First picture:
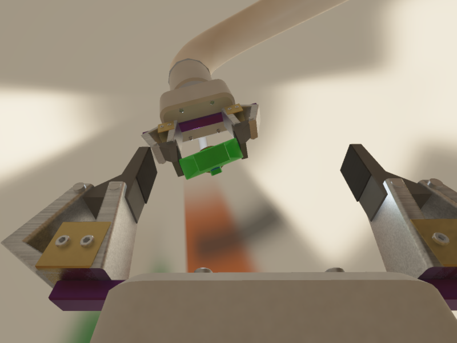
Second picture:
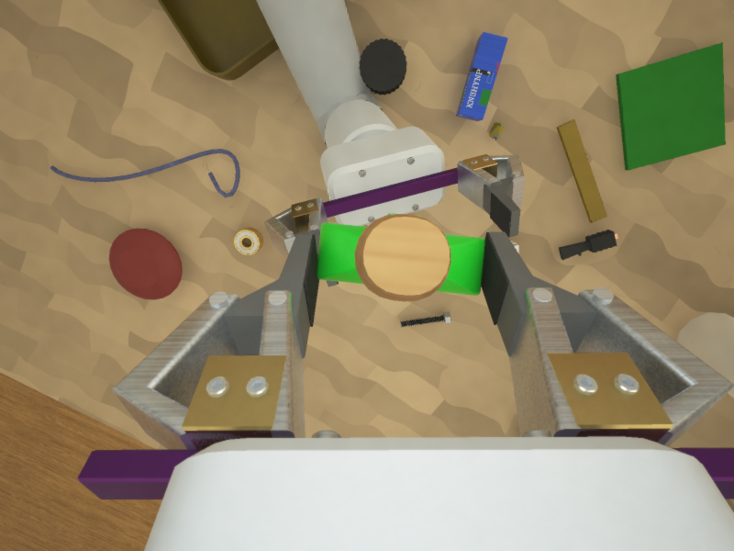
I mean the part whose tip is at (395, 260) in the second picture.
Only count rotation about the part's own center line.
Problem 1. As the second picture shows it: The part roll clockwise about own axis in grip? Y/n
Yes
